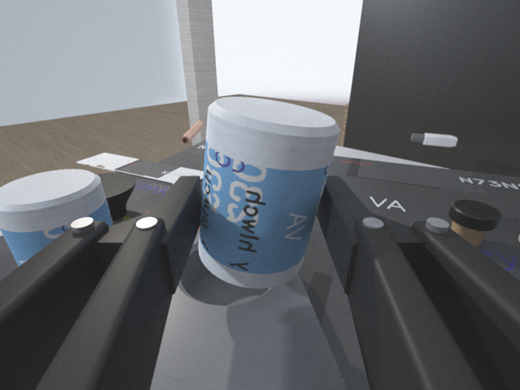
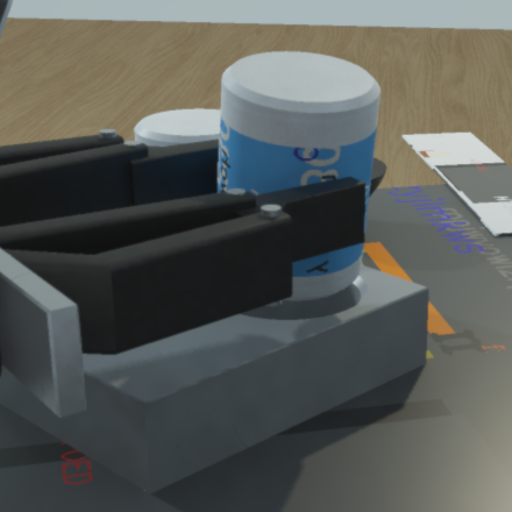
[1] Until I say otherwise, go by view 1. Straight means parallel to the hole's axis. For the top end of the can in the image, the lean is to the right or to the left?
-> right
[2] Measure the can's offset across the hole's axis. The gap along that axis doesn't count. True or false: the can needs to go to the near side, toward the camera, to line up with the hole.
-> False
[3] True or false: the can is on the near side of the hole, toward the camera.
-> True
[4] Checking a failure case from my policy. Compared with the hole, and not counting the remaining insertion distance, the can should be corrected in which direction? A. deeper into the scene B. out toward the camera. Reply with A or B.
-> A
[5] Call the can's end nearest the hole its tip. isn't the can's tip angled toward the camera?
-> no
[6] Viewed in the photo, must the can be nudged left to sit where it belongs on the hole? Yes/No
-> Yes
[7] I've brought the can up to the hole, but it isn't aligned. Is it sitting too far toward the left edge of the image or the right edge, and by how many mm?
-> The right edge, 9.0 mm
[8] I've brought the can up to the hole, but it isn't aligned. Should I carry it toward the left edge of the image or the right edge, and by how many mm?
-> The left edge, 9.0 mm
